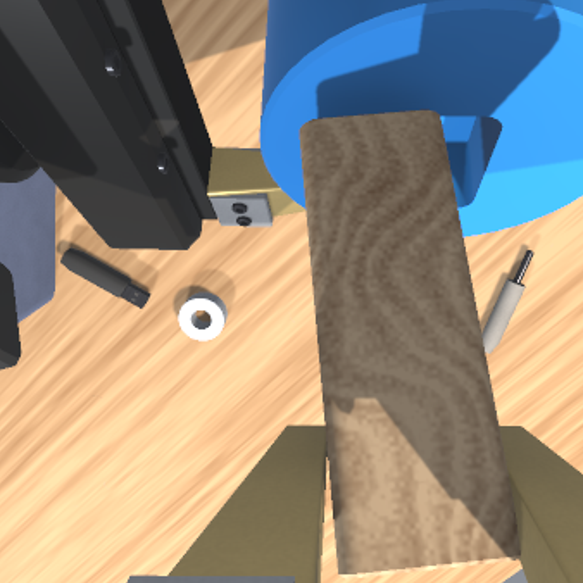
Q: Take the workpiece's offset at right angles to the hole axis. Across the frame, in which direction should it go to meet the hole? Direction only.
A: right

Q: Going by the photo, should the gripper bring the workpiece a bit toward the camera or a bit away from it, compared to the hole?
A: A bit away from the camera, 11.0 mm.

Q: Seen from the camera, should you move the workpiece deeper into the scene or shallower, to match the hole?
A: Deeper

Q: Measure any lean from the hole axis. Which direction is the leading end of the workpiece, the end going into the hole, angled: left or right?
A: left

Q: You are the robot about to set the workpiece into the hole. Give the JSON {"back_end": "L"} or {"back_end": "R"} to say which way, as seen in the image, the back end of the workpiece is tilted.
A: {"back_end": "R"}
